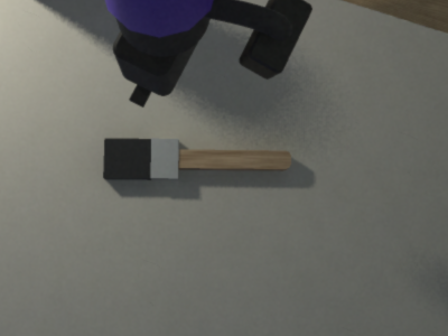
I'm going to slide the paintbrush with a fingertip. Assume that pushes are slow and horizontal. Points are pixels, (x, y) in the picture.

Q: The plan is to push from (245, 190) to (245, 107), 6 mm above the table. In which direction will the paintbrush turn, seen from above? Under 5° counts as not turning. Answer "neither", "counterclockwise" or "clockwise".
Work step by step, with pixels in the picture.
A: In the picture, it goes mostly up.
The center of mass is at (182, 159).
The push's line passes right of the center of mass.
Pushing up, right of the center of mass, turns it counterclockwise.
Answer: counterclockwise
